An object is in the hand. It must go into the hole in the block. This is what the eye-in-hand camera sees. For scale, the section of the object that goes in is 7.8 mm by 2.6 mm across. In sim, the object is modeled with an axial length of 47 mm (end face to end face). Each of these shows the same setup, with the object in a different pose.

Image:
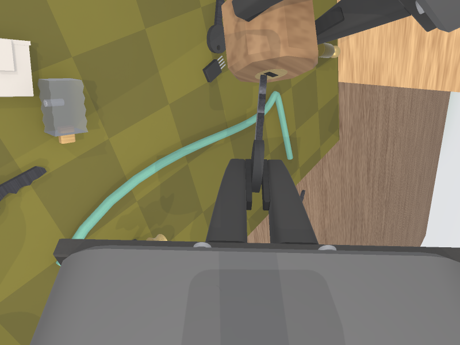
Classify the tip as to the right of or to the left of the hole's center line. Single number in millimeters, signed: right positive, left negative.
-3
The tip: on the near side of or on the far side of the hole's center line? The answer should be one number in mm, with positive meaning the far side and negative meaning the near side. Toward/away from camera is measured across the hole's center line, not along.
-6
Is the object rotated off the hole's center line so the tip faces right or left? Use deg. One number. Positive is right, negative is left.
+10.3
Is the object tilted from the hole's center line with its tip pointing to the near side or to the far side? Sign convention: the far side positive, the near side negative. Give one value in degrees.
+6.2
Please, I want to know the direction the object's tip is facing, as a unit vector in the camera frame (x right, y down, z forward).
[0.09, -0.99, 0.11]

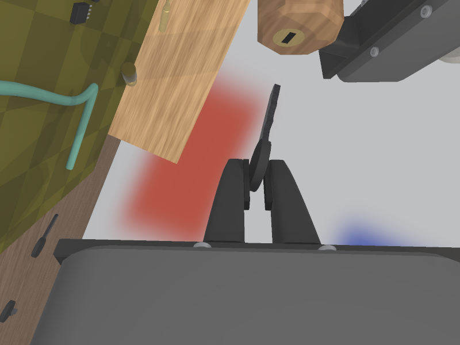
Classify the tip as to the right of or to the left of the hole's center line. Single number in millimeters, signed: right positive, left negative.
-5
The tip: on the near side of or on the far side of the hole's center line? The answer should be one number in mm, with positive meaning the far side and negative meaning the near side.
-1
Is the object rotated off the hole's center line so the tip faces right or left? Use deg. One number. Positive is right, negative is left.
+11.9
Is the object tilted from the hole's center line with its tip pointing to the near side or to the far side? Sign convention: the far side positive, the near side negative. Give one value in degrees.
+8.8
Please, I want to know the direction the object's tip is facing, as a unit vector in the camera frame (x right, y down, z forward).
[0.25, -0.92, 0.30]

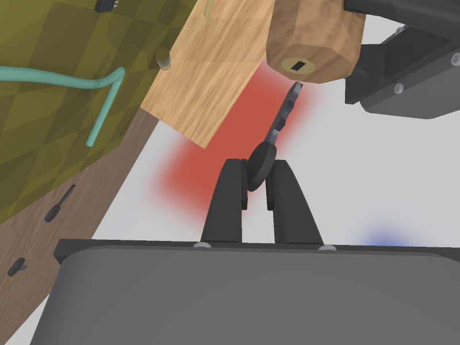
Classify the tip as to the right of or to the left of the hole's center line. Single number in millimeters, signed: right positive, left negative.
+2
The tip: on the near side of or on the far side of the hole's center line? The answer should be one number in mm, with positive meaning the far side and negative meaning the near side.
-2
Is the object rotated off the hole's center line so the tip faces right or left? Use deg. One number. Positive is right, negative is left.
+15.4
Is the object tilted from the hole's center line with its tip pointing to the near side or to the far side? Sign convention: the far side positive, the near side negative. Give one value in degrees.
-3.1
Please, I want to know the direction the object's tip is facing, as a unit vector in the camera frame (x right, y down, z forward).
[0.45, -0.89, 0.04]

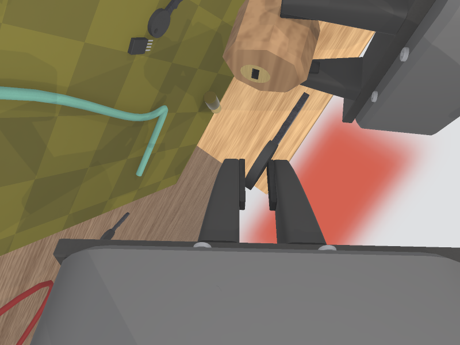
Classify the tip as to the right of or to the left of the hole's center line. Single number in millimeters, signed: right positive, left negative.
+24
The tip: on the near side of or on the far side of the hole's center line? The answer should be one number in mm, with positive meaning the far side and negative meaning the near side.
-6
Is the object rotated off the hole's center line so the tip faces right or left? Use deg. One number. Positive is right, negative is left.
+15.8
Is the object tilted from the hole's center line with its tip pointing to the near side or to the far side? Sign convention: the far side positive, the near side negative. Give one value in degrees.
+2.7
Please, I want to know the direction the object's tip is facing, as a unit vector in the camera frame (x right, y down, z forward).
[0.54, -0.80, 0.25]

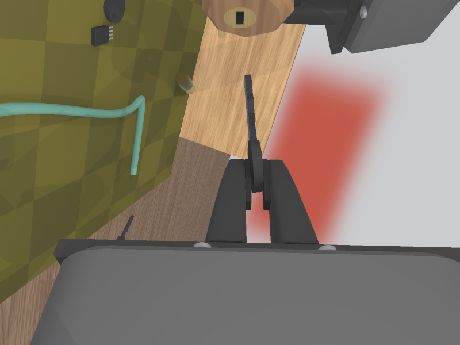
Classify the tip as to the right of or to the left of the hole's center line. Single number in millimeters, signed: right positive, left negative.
+4
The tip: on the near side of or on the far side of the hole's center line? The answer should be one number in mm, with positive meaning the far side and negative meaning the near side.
0
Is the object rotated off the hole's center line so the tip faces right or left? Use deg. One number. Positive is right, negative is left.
-5.3
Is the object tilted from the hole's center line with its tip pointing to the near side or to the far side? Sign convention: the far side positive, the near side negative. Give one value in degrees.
-5.5
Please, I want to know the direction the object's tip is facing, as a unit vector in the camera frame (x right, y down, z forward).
[-0.07, -0.99, 0.10]

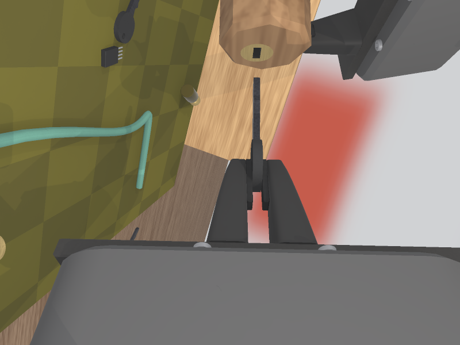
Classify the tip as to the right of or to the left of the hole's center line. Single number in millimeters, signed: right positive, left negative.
0
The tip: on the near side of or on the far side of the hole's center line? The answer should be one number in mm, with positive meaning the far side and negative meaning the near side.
0
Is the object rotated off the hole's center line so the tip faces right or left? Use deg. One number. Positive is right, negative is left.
0.0
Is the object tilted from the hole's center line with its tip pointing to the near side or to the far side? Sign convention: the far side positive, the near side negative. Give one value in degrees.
0.0
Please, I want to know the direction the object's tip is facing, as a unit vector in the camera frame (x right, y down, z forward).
[0.02, -0.98, 0.20]
